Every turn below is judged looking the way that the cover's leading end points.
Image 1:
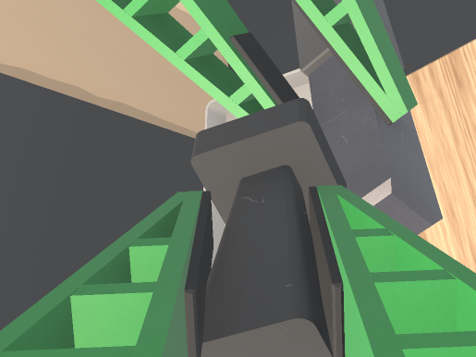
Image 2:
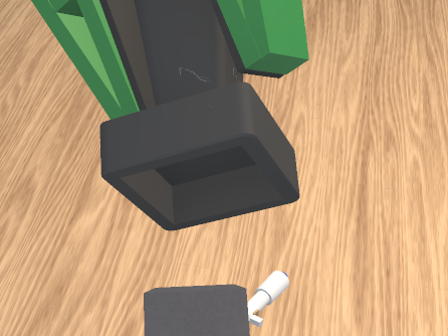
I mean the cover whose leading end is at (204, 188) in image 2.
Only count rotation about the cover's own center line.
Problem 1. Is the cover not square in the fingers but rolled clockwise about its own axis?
no
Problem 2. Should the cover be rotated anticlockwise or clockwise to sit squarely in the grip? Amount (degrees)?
clockwise, 21°
